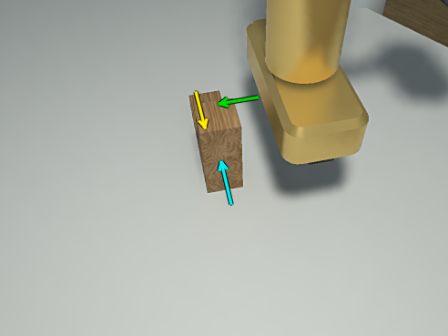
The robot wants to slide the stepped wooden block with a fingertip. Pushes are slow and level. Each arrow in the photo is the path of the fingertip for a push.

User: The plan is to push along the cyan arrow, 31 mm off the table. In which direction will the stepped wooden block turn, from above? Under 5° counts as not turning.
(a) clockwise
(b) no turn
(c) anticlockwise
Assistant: b
